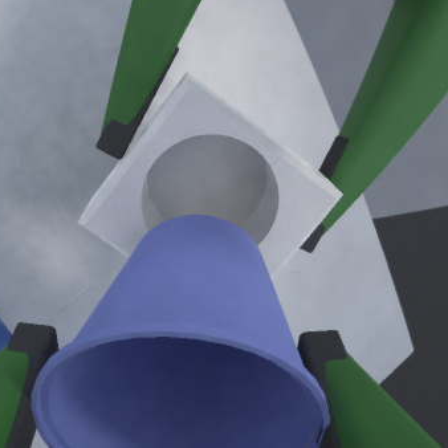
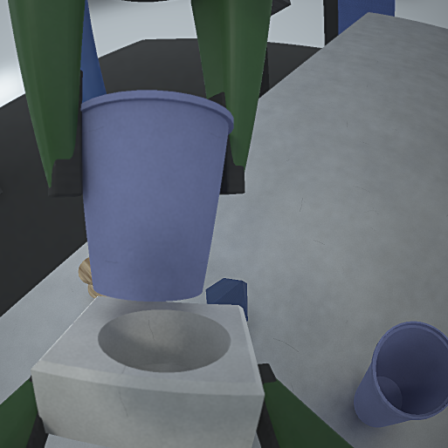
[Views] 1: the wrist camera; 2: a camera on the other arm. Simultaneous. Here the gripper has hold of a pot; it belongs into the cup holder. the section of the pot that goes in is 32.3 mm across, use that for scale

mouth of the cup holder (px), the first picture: (210, 202)
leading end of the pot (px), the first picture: (197, 272)
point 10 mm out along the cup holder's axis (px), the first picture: (212, 216)
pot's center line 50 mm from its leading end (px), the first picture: (177, 436)
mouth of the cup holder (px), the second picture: (164, 335)
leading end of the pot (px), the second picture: (147, 288)
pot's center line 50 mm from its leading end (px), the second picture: (153, 123)
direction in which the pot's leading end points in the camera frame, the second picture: [-0.03, 1.00, -0.04]
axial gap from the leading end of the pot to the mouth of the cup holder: 7.6 mm
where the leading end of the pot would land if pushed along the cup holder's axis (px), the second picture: (147, 311)
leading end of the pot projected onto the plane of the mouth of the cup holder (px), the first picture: (197, 259)
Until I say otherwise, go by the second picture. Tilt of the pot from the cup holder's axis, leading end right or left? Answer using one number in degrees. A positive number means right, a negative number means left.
-0.7
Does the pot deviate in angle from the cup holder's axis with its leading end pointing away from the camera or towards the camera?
towards
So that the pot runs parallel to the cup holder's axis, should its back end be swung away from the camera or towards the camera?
towards
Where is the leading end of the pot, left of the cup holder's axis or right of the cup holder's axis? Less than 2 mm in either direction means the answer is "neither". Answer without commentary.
left
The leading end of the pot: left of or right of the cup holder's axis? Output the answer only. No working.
left
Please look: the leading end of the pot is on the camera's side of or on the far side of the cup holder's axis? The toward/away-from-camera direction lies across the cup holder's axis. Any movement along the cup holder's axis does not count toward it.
far side
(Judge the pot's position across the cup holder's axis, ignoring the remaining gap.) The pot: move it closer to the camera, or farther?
Closer
